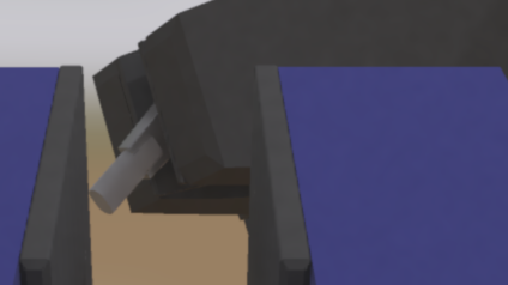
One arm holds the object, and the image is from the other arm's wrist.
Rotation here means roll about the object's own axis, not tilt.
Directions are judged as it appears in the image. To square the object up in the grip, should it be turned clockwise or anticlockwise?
Anticlockwise
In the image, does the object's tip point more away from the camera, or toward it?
Toward
